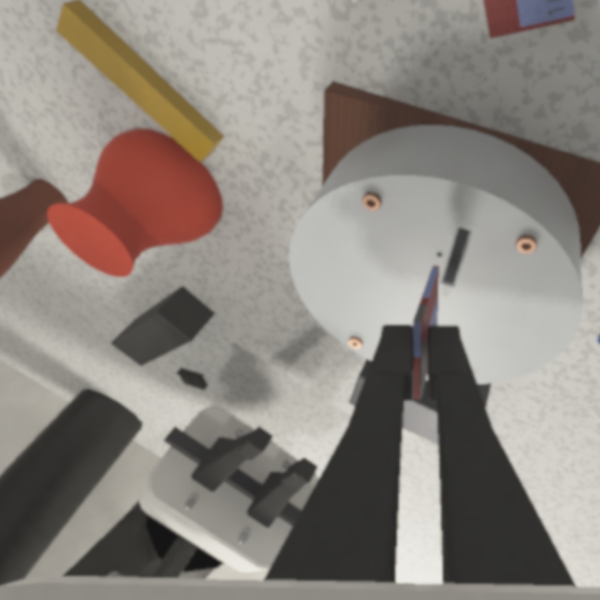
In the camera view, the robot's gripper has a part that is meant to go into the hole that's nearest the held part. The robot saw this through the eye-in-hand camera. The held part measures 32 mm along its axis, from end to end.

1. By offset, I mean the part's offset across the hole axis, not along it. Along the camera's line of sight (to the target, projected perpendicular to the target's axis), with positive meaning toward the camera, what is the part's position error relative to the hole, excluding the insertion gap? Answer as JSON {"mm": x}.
{"mm": -5.7}
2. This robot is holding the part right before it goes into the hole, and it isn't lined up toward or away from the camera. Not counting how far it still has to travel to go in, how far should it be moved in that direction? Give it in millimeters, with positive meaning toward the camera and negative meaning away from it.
+5.7 mm
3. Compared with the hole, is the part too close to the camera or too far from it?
Too far
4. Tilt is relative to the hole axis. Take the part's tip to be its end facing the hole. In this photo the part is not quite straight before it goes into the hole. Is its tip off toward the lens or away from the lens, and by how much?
Away from the lens, 19°
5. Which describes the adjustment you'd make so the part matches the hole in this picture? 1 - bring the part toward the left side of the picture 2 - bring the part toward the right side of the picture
2
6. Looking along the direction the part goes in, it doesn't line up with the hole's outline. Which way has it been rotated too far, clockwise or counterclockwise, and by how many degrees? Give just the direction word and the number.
counterclockwise 13
